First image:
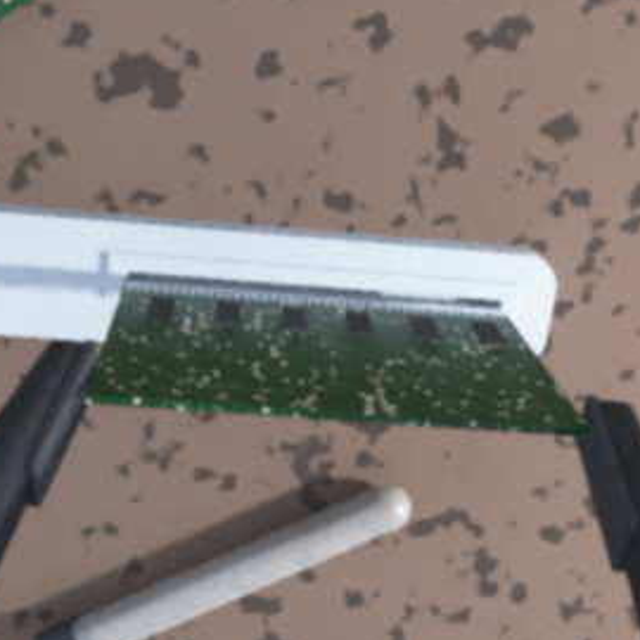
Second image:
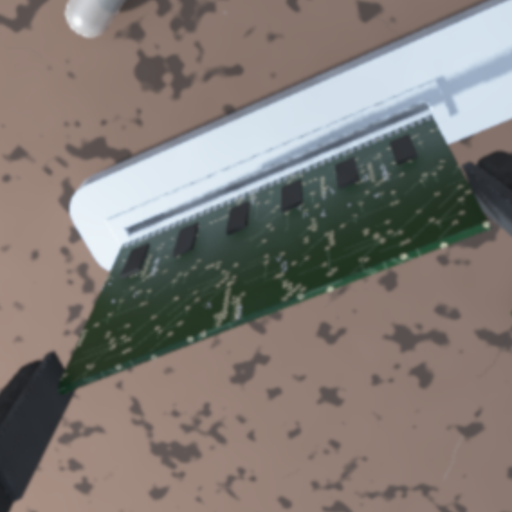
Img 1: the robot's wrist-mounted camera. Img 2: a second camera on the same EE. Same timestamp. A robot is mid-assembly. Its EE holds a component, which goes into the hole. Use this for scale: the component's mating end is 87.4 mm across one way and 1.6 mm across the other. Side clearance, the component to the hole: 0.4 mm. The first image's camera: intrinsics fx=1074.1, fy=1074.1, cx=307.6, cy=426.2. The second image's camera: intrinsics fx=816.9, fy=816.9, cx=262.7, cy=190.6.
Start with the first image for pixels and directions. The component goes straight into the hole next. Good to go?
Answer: Yes. It's lined up and straight, so guide it straight in.

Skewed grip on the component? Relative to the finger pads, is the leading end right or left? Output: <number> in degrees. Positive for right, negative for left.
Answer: -6

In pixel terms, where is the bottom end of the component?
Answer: x=318, y=302

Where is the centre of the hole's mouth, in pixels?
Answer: x=316, y=291

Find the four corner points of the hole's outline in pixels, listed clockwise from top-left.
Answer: x=132, y=272, x=495, y=300, x=493, y=310, x=131, y=282

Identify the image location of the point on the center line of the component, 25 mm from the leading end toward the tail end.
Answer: x=326, y=339

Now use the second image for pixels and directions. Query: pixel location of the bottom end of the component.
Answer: x=271, y=183

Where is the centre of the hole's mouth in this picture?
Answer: x=272, y=171

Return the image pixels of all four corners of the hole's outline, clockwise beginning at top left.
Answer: x=130, y=226, x=421, y=103, x=424, y=111, x=134, y=233

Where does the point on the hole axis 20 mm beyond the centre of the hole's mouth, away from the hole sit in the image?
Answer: x=269, y=200

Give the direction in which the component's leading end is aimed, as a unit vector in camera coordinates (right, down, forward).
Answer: [0.04, -0.38, 0.93]

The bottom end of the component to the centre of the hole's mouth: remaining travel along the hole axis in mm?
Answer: 9 mm

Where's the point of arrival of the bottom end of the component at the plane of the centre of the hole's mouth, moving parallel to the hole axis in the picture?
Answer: x=273, y=171

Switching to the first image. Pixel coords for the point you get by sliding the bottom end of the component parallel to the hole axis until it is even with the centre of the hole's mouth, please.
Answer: x=315, y=291
